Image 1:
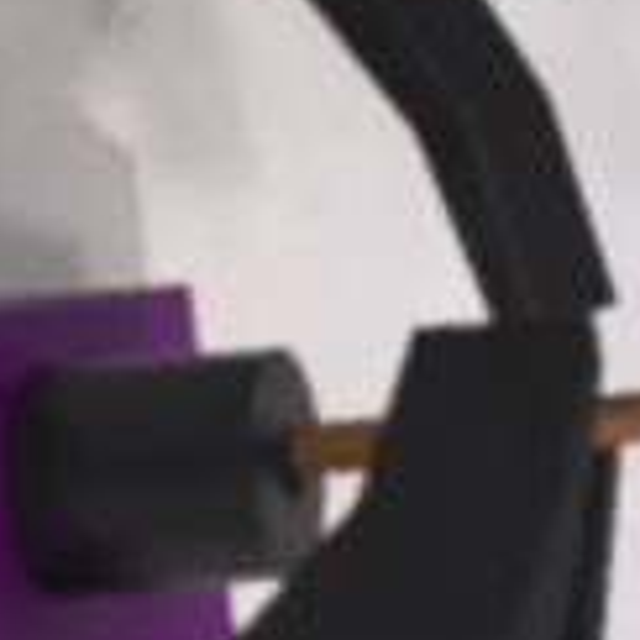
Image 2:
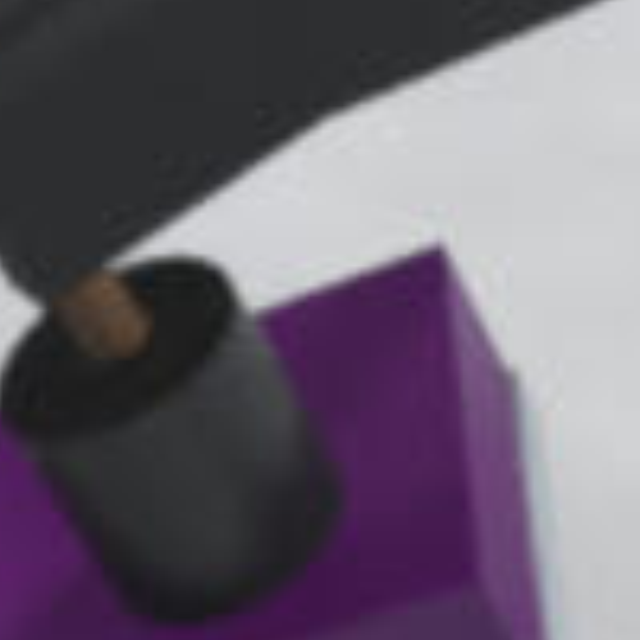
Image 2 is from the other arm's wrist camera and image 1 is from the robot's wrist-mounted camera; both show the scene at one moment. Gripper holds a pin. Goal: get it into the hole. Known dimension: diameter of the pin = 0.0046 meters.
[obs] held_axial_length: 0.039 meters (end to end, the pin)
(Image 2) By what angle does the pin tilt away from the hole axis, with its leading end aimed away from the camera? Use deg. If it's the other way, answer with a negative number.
0
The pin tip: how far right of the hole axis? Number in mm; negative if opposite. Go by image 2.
0.6
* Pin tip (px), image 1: (289, 452)
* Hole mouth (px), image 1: (291, 462)
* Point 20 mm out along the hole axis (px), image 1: (526, 443)
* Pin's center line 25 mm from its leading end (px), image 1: (585, 422)
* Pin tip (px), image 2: (123, 347)
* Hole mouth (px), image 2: (113, 345)
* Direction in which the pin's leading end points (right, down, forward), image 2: [0.50, 0.76, 0.42]
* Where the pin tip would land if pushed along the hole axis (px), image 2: (124, 349)
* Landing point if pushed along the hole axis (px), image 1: (286, 452)
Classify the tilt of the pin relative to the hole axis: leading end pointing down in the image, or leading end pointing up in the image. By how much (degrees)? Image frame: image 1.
Down, 1°
